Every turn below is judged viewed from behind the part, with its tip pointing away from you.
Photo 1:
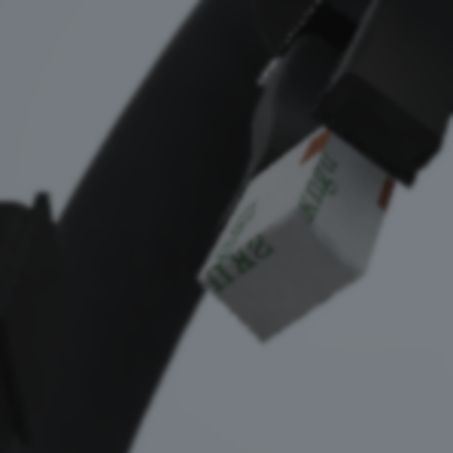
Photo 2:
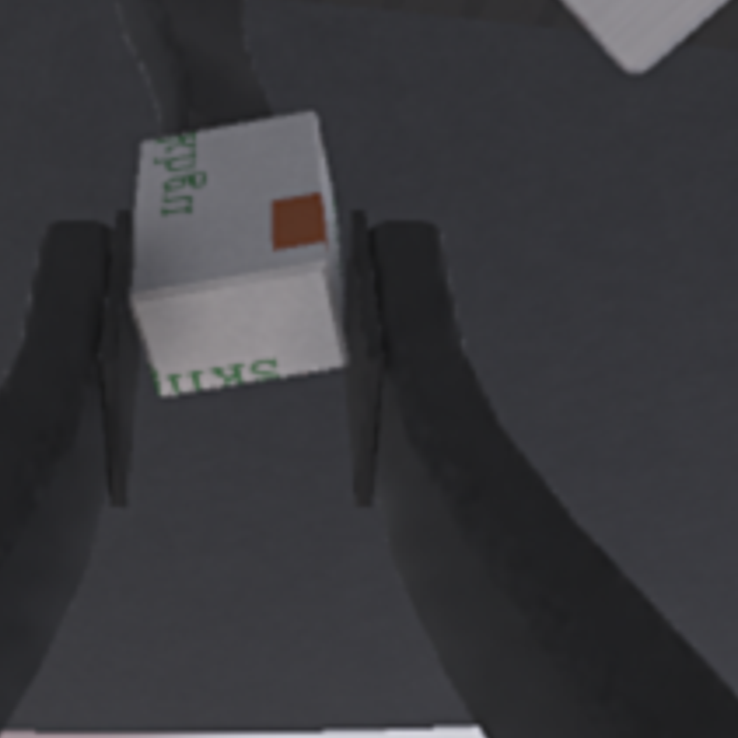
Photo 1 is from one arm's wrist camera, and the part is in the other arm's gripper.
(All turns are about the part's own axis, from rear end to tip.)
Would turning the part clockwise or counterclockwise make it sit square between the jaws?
Clockwise
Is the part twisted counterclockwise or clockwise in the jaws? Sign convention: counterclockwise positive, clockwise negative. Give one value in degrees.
11.9
